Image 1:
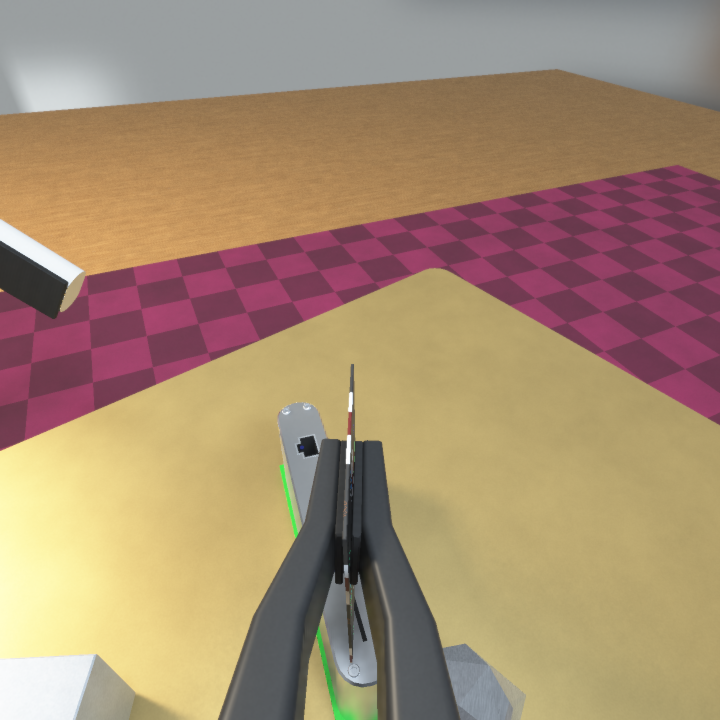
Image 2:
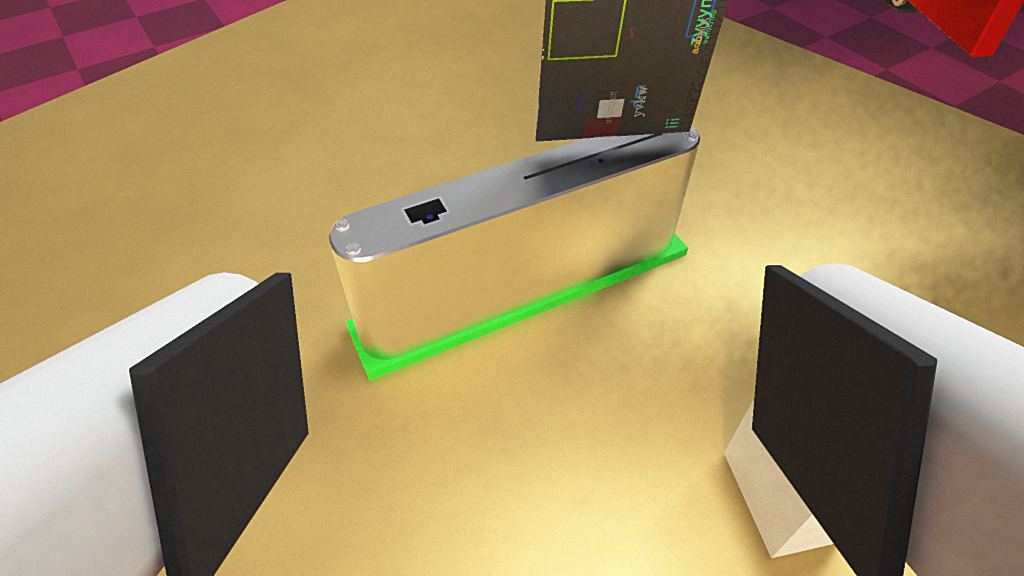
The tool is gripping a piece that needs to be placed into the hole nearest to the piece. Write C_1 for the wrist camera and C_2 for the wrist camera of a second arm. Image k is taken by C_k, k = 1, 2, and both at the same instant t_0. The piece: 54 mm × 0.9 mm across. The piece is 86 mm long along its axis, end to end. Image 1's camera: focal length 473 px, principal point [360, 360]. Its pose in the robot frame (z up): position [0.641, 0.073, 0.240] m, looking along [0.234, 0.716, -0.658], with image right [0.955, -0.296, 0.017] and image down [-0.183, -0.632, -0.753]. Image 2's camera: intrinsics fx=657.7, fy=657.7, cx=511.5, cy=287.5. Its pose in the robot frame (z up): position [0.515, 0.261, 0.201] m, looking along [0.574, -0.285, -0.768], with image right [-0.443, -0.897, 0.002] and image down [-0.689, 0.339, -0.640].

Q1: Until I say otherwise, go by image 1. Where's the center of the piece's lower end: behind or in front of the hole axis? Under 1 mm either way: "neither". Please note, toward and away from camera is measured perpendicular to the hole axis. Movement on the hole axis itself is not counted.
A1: In front
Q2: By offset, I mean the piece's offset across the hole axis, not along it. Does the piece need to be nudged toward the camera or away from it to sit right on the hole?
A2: Away from it
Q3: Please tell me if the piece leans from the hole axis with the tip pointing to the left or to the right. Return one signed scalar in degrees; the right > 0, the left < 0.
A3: 1
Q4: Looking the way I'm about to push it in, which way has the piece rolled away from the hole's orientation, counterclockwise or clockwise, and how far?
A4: Clockwise, 18°.
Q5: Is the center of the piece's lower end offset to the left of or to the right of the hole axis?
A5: Right
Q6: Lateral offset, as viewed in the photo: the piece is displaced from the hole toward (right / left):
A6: Right
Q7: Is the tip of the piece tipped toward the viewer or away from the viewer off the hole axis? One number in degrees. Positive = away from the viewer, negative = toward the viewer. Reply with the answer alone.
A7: 1
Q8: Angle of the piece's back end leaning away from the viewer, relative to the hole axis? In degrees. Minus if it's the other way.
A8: -1
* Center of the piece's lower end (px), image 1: [353, 580]
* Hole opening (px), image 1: [344, 567]
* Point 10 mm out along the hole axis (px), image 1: [343, 554]
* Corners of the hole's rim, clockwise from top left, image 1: [325, 509], [329, 508], [366, 638], [362, 639]
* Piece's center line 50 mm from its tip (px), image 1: [351, 510]
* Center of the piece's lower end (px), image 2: [613, 136]
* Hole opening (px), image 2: [595, 155]
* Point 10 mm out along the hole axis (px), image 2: [598, 131]
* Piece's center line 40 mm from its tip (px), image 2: [633, 26]
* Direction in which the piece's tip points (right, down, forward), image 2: [-0.03, 0.63, 0.78]
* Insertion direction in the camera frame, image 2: [0.00, 0.64, 0.77]
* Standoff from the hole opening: 4 mm
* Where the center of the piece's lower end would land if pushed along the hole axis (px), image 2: [611, 146]
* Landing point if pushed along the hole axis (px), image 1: [353, 585]
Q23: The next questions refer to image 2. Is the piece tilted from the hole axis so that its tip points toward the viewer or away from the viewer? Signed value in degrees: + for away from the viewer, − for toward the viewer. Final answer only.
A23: 1
